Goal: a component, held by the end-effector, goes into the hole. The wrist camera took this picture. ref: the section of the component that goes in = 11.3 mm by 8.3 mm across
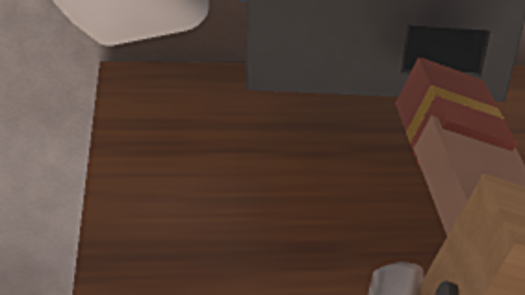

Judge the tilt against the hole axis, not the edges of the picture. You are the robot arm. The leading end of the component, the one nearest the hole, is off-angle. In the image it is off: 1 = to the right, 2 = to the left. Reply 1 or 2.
2
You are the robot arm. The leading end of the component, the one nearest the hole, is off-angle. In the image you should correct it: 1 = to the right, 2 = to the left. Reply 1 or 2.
1
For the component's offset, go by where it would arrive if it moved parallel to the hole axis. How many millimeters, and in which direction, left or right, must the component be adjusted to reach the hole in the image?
2 mm, right
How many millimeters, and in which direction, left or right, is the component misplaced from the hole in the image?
2 mm, left
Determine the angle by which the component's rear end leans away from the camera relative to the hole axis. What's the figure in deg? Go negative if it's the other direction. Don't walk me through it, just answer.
-13
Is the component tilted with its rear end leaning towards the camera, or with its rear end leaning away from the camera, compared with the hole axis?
Towards
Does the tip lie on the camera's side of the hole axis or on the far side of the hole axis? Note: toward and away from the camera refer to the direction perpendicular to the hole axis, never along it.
Far side
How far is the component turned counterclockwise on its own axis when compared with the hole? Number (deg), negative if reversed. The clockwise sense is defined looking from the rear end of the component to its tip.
-21
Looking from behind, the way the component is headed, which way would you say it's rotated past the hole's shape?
Clockwise.
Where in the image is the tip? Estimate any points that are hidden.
[433, 77]
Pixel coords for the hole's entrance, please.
[445, 52]
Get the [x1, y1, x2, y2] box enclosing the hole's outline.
[404, 27, 487, 75]
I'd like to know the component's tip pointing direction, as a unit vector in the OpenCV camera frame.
[-0.29, -0.54, 0.79]
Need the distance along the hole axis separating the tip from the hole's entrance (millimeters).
2 mm
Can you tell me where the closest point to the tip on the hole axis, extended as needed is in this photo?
[446, 62]
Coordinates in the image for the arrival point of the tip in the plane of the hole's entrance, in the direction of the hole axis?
[432, 67]
